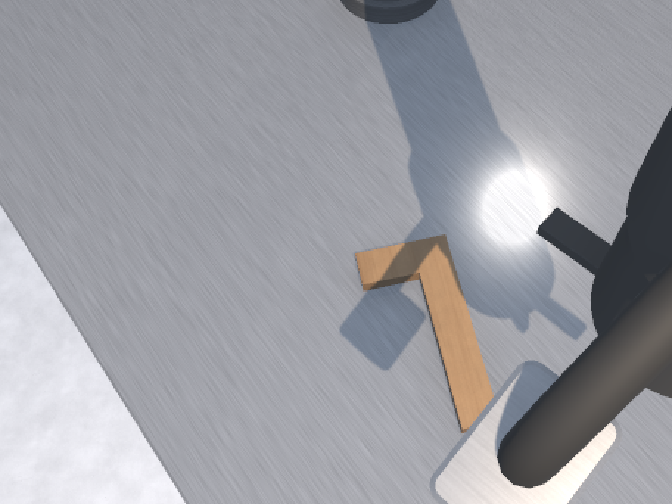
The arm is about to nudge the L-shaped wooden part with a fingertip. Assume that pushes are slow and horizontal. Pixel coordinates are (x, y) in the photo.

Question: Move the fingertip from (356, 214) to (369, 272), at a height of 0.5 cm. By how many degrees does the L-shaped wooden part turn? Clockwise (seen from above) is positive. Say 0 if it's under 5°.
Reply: -7
